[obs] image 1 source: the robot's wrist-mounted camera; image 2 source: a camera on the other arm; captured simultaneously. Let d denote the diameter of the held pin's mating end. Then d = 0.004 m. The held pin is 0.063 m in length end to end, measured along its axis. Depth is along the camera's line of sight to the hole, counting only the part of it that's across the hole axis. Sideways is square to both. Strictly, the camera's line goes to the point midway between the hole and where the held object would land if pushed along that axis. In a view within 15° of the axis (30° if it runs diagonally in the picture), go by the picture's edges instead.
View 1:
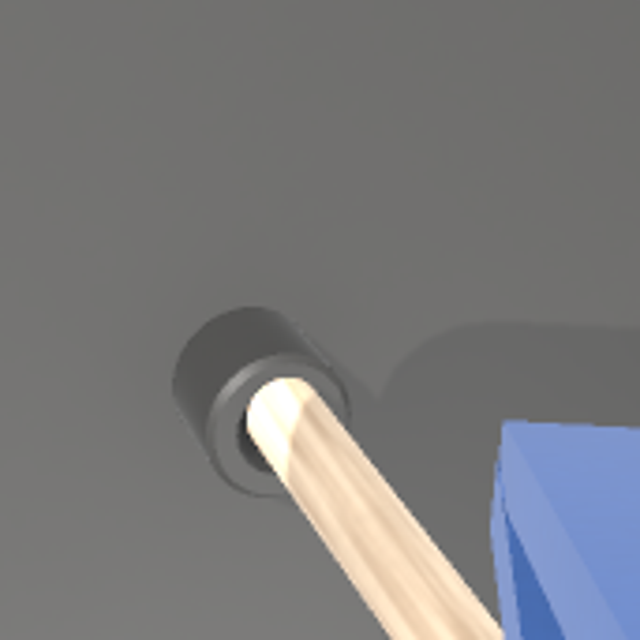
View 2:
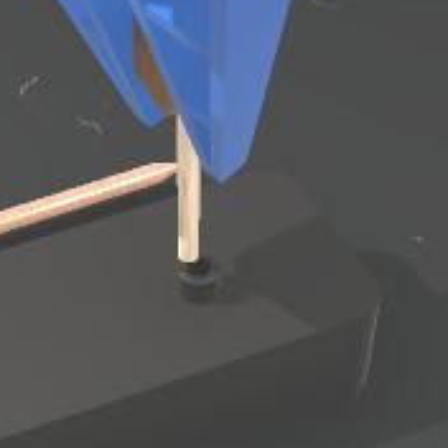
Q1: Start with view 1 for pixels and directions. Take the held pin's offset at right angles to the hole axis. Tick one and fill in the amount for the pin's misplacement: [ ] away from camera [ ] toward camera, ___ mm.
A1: Toward camera, 2.2 mm
